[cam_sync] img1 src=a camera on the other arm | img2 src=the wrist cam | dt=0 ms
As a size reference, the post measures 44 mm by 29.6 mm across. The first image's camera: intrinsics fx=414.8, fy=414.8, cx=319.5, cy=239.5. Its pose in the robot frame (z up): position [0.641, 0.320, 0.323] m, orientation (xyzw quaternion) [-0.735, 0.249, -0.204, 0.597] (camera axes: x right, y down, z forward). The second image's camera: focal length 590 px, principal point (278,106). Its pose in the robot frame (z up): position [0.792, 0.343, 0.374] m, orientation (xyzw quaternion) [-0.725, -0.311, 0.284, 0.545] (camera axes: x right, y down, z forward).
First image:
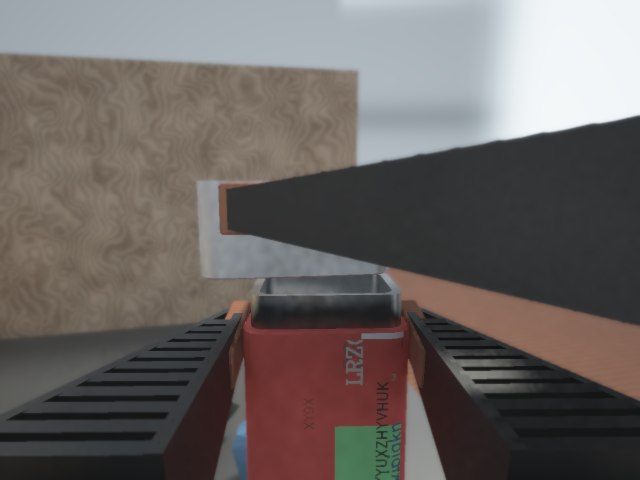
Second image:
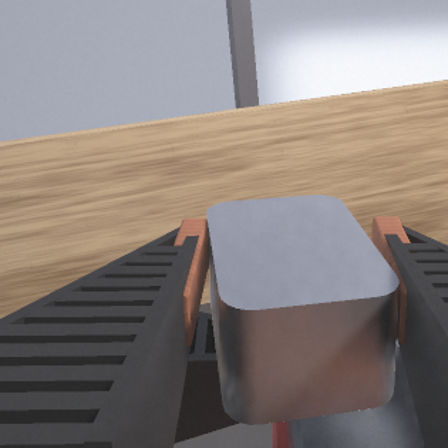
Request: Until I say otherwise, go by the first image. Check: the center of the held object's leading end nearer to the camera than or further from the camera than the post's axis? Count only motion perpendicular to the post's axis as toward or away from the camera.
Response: Nearer
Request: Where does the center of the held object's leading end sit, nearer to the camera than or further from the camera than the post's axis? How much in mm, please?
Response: 13.4 mm nearer
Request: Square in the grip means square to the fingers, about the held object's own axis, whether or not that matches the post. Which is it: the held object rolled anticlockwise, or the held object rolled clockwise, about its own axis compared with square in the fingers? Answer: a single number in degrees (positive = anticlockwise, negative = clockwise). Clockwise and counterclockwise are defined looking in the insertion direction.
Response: 10
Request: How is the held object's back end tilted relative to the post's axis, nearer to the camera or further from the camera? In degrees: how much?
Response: 0°
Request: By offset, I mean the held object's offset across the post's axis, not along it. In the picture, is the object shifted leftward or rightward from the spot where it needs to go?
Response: It's shifted leftward.
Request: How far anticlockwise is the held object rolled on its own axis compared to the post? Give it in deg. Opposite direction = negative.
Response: 6
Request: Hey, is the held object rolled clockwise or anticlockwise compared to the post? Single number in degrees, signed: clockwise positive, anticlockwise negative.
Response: -6
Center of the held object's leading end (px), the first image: (293,264)
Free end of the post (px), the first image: (324,282)
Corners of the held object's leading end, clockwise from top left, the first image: (213,255), (362,252), (393,274), (196,280)
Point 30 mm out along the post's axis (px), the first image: (324,186)
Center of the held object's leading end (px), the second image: (291,338)
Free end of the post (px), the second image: (358,398)
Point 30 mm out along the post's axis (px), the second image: (362,268)
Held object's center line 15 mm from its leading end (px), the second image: (291,276)
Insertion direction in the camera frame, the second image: [0.01, 0.97, 0.24]
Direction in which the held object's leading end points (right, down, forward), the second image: [0.01, 0.97, 0.24]
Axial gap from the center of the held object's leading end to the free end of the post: 8.7 mm
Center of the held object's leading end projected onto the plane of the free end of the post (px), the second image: (291,372)
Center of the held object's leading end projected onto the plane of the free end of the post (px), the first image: (293,294)
